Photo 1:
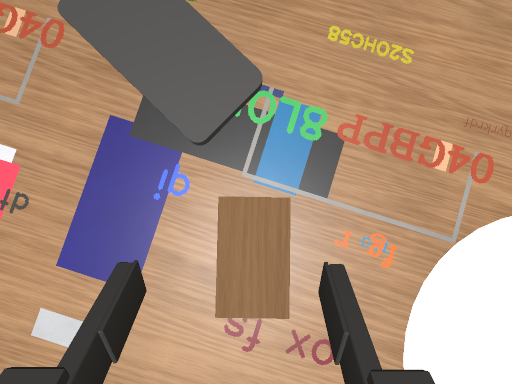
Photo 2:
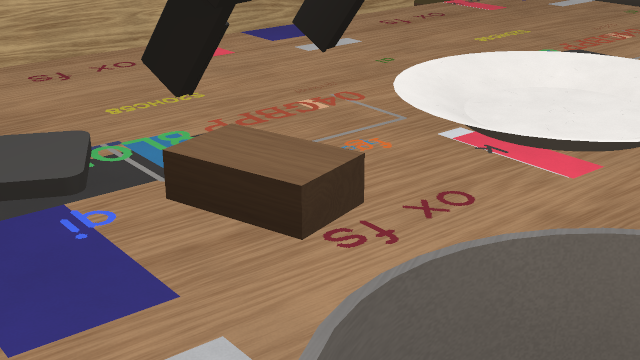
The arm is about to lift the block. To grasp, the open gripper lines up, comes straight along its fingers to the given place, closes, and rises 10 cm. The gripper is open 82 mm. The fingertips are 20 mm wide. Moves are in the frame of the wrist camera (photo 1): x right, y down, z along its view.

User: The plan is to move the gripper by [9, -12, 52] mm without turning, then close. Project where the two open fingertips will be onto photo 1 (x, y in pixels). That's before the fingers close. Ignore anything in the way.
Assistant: [190, 232] and [316, 233]

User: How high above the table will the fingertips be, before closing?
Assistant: 16 mm

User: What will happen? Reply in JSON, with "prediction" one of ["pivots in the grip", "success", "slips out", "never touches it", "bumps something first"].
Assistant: {"prediction": "success"}
